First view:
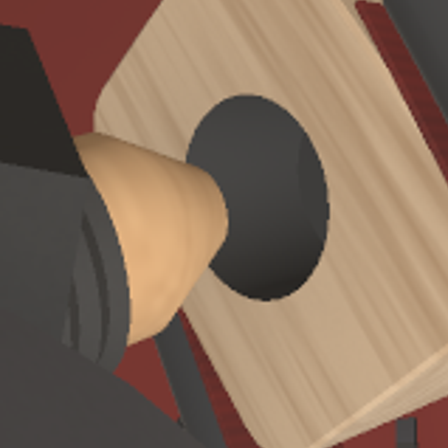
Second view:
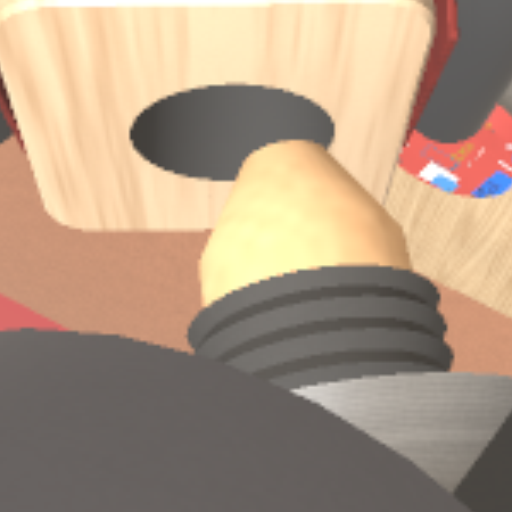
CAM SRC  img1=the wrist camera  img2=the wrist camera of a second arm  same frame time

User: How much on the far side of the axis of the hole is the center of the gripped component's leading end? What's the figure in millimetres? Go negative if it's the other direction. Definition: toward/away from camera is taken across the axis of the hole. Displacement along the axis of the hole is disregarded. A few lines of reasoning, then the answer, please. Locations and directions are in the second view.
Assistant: The second view: tip at [285, 163], hole at [232, 136]
The first view: tip at [198, 209], hole at [251, 198]
Let g be the gap along the axis, d the offset away from the second view's camera, and s the offset to the right in the second view
s ≈ 7.2 mm
In the second view it looks 4.0 mm out along the axis: 0.88 g + 0.47 d - 0.01 s = 4.0
In the first view it looks 0.1 mm across the axis (down is positive): -0.86 d + 0.5 s = 0.1
Solving: g = 2.5 mm, d = 4.1 mm
=> +4.1
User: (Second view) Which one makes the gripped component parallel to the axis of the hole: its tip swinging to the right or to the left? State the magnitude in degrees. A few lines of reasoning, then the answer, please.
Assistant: Tip at [285, 163]
30 mm back along its center line: [321, 364]
If it were straight, that would be at [294, 370]
The difference has a component of 26.9 px to the right
At about 7.74 px/mm, that's 26.9 / 7.74 = 3.5 mm
Its rear end leans asin(3.5 / 30) = 7° that way, so its tip points to the left
=> 7° right
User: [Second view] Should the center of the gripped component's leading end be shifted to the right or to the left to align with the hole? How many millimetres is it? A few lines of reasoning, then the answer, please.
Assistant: Tip at [285, 163], hole at [232, 136]
Gap along the axis ≈ 2.5 mm
Pushed straight in, it lands at [285, 148]
Its miss has a component of 52.1 px to the right
Scale that way ≈ 7.2 px/mm
Offset = 52.1 / 7.2 = 7.2 mm
=> 7.2 mm left
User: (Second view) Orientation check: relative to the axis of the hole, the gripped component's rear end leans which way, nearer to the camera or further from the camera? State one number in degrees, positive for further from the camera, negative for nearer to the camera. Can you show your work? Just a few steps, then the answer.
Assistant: Tip at [285, 163]
30 mm back along its center line: [321, 364]
If it were straight, that would be at [294, 370]
The difference has a component of 3.9 px nearer to the camera
At about 2.28 px/mm, that's 3.9 / 2.28 = 1.7 mm
Its rear end leans asin(1.7 / 30) = 3° that way, so its tip points further from the camera
=> -3
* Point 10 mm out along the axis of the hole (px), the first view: [195, 208]
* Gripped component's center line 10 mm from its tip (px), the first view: [140, 227]
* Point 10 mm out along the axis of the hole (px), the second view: [234, 202]
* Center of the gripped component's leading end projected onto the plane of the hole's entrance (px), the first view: [211, 206]
